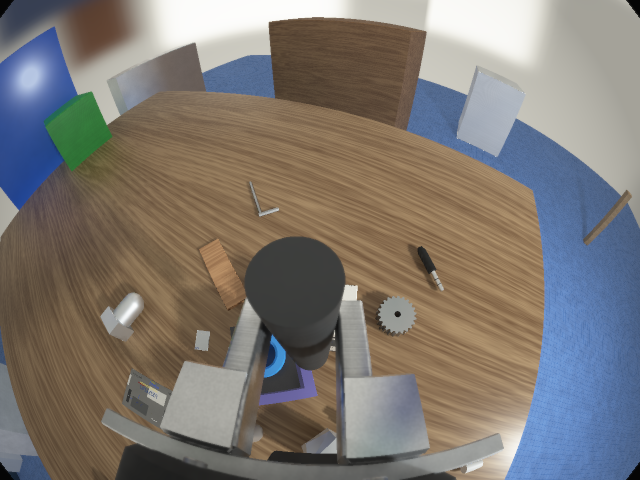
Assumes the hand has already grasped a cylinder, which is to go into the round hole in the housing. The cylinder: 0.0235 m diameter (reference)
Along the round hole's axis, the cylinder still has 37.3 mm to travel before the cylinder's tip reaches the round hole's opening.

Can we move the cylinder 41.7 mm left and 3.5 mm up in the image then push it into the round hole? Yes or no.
Yes. It's already straight, so go ahead.
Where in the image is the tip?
[310, 352]
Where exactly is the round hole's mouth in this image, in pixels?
[260, 353]
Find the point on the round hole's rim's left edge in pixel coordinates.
[245, 352]
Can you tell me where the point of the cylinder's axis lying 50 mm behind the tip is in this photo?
[306, 336]
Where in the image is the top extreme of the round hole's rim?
[261, 339]
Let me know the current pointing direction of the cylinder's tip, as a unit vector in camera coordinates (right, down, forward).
[0.00, 0.58, 0.81]
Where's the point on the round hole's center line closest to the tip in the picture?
[247, 344]
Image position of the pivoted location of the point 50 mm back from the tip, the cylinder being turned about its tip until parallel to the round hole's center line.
[306, 336]
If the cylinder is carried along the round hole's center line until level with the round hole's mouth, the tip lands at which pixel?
[311, 359]
